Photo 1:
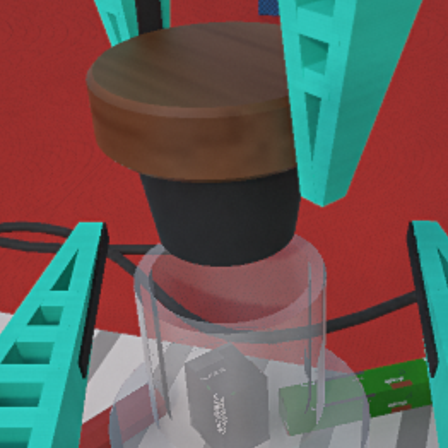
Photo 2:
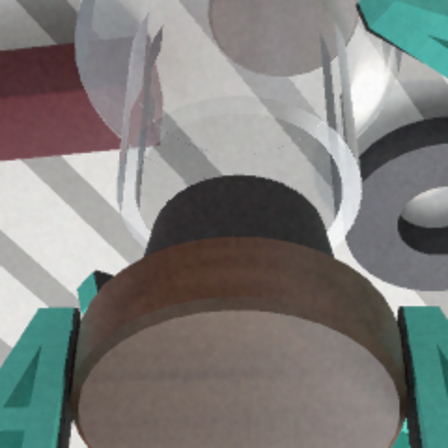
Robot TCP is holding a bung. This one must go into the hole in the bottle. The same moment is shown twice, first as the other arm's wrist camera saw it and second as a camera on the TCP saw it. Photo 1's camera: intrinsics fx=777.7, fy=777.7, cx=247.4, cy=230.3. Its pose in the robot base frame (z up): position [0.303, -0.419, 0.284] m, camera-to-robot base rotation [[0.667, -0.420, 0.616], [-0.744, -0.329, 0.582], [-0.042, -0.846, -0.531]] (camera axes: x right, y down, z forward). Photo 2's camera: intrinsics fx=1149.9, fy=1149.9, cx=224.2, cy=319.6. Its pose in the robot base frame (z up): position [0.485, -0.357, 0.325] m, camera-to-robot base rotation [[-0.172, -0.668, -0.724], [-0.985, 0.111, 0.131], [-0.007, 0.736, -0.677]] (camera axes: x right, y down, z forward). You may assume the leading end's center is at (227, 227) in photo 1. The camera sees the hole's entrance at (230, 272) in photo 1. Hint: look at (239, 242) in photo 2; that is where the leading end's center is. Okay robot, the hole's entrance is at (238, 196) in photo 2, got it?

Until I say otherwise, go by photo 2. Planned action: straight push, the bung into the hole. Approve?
Yes. It's lined up and straight, so slide it straight in.
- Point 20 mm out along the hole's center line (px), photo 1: (223, 170)
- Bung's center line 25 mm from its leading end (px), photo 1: (217, 87)
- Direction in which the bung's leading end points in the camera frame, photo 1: [0.04, 0.85, 0.53]
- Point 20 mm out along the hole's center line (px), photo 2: (239, 302)
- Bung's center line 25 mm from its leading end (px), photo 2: (238, 389)
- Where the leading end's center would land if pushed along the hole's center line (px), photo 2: (238, 196)
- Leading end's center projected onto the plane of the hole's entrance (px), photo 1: (230, 272)
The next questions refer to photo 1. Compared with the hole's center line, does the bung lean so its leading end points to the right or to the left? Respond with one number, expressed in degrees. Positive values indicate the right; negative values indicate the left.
0
